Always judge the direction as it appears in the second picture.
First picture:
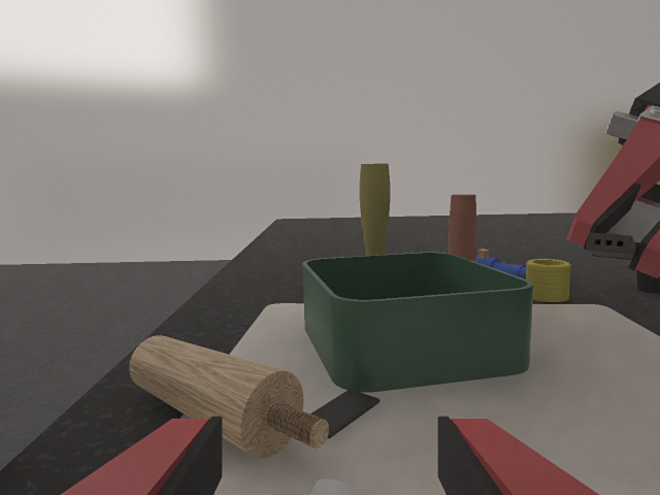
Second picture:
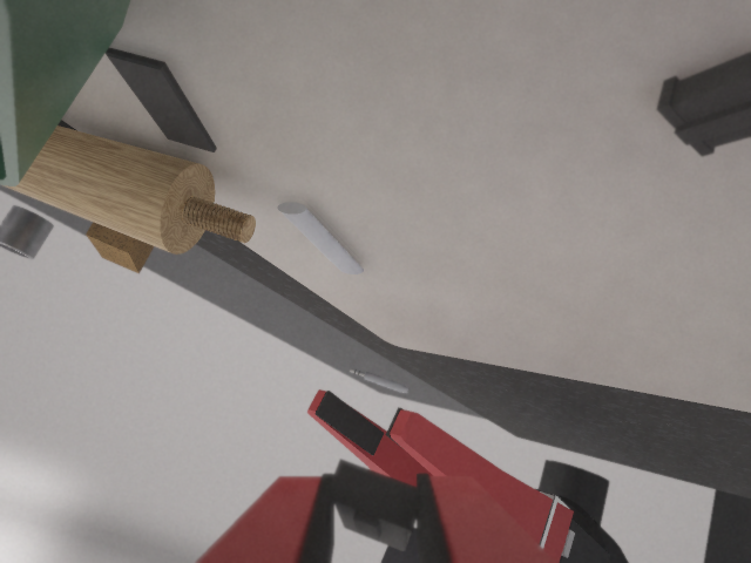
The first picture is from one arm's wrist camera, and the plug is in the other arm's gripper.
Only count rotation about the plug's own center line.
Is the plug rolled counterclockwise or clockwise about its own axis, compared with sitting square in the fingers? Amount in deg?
Clockwise, 20°
